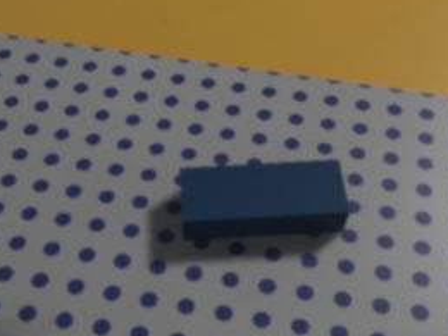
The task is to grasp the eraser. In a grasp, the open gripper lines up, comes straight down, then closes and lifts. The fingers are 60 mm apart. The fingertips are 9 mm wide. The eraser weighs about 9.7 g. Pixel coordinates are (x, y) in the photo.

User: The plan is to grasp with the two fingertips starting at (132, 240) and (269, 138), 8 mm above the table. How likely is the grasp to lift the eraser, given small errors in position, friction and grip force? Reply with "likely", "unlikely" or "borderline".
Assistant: unlikely
